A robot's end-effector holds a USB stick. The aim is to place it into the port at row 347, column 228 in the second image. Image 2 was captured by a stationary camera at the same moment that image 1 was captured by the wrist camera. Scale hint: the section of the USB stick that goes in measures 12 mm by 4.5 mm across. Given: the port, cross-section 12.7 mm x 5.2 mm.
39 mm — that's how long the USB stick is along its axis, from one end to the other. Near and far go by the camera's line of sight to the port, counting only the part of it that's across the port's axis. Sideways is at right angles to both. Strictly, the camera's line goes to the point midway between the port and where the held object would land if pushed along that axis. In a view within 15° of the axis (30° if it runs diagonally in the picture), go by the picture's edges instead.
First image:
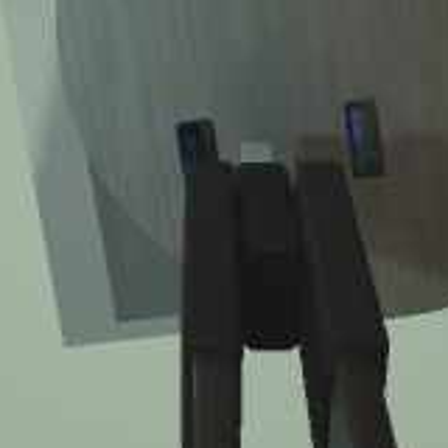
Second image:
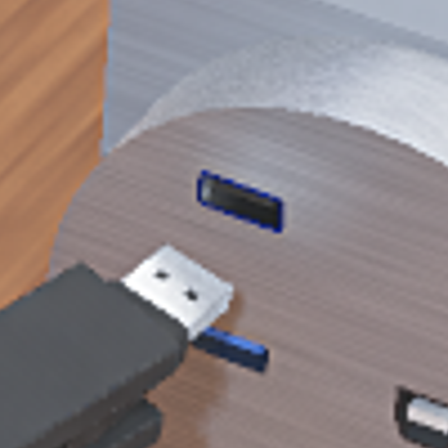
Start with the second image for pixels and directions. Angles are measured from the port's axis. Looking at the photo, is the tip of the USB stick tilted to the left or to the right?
To the right.
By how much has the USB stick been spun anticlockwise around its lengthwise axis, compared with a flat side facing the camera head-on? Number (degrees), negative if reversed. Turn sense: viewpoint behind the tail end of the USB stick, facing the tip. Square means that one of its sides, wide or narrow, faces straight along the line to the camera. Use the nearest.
24
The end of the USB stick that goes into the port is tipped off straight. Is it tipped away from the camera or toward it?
toward
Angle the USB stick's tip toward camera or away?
away
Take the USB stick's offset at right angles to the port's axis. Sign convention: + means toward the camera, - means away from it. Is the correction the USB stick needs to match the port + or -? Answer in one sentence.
The correction is -.
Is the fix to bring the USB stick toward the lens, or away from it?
Away from the lens, 14.8 mm.
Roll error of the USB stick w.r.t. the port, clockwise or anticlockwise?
clockwise
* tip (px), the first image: [254, 179]
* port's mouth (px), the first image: [364, 139]
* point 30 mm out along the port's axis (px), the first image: [384, 185]
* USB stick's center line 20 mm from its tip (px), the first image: [262, 233]
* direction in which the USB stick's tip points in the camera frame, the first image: [0.00, -0.27, 0.96]
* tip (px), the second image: [197, 275]
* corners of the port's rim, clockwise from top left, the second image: [191, 318], [269, 348], [266, 376], [188, 346]
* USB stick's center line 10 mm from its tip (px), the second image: [155, 311]
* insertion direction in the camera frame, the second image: [0.54, -0.48, 0.70]
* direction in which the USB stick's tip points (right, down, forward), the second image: [0.65, -0.47, 0.60]
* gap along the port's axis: 8.3 mm
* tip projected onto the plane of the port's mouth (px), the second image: [224, 245]
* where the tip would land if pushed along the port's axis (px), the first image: [255, 166]
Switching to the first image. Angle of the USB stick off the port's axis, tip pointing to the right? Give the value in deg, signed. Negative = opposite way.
-4
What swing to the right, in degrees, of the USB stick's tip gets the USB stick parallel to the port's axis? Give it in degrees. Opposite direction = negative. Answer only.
4
